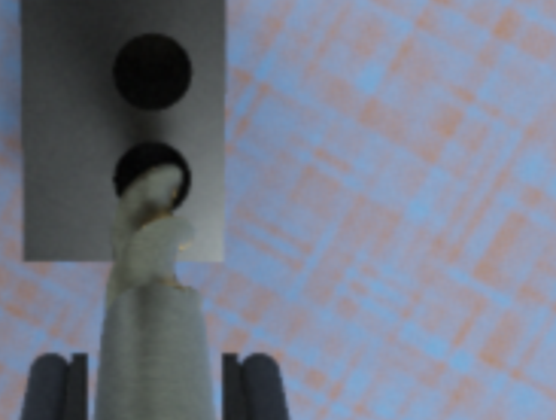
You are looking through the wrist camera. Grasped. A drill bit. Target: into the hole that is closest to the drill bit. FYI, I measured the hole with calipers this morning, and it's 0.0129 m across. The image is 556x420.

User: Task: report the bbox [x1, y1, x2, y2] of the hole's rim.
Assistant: [113, 141, 191, 217]
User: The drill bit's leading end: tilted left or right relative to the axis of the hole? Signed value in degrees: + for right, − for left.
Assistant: 0
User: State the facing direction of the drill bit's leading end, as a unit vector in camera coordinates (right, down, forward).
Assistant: [0.00, -0.17, 0.99]
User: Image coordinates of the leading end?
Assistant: (153, 196)
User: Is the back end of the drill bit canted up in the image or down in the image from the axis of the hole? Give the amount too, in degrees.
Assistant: 0 deg
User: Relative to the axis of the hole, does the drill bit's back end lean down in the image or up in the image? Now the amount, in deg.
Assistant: 0 deg
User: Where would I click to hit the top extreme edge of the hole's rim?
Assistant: (152, 141)
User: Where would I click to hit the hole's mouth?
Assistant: (152, 179)
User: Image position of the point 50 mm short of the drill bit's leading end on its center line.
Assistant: (153, 297)
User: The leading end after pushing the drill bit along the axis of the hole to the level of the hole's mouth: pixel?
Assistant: (153, 178)
